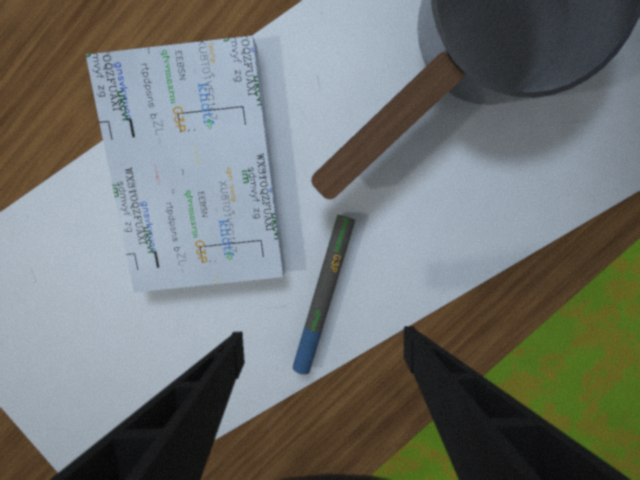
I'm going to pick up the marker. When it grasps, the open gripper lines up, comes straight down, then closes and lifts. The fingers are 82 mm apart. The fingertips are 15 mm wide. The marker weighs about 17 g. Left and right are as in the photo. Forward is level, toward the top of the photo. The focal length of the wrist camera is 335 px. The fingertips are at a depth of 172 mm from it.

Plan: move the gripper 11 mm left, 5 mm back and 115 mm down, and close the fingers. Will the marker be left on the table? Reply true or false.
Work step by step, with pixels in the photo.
Open fingertips: (261, 288) and (357, 285)
Their height above the table: 6 mm
Way in: clear.
The fingers overlap it by 10 mm from their tips.
Width at the pads: 17 mm
Once gripped, the pads press on it head-on.
Weight: about 17 g
Center of mass: (322, 296), 8 mm horizontally from the middle of where it's gripped
The pads can hold that.
Answer: false

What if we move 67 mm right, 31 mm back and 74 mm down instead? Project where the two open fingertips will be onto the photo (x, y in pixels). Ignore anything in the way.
(356, 339) and (466, 336)

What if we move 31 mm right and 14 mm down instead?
(304, 335) and (451, 330)

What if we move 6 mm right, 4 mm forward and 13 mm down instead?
(259, 329) and (408, 324)

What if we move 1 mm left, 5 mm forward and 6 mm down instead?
(244, 332) and (398, 327)
